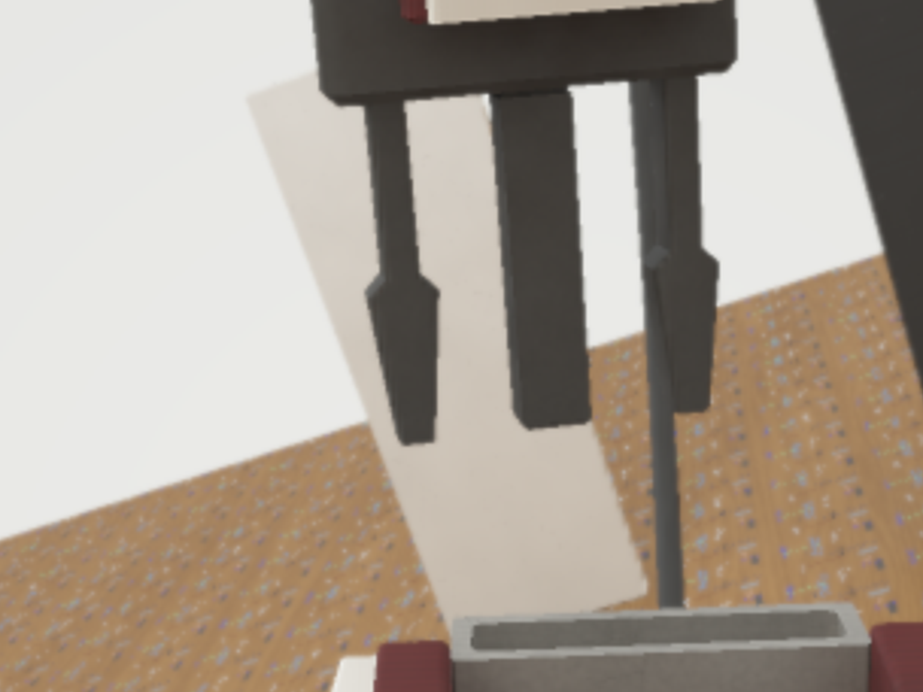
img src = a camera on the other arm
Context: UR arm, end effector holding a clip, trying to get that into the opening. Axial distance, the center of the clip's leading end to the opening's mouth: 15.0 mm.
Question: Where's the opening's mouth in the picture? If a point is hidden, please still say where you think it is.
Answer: x=656, y=630

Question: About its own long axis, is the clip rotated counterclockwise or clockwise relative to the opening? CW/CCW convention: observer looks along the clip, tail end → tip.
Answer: Counterclockwise

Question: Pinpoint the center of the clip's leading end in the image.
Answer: x=552, y=421

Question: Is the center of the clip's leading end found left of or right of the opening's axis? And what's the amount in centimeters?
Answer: Left, 0.9 cm

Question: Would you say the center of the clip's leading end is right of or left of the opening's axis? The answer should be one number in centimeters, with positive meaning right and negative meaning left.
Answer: -0.9

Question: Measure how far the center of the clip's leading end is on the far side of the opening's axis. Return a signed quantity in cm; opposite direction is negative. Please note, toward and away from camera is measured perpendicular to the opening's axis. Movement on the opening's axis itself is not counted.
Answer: 1.4

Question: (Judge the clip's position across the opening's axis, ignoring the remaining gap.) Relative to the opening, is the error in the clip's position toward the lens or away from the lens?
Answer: Away from the lens

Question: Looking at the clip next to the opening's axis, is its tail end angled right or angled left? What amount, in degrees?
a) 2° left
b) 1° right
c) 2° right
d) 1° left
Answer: a

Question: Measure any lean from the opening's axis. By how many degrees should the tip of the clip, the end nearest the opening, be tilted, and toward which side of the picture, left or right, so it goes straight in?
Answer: 2° to the left

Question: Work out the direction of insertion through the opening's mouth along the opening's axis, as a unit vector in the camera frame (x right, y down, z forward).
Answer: [0.03, 0.92, 0.39]

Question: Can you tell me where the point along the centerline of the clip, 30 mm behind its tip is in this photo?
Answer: x=529, y=78

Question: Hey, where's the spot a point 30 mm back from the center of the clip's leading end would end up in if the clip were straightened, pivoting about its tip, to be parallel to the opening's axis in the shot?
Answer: x=541, y=79

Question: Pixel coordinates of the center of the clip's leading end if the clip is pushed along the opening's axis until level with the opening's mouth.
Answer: x=556, y=575

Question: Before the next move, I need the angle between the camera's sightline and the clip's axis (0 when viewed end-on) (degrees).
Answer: 76°
